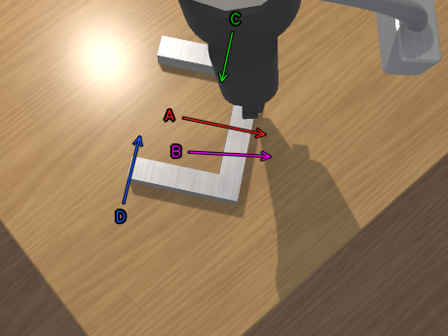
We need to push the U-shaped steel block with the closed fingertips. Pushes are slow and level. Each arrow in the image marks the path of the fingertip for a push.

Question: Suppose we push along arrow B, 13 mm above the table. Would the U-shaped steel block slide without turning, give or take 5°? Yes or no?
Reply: No
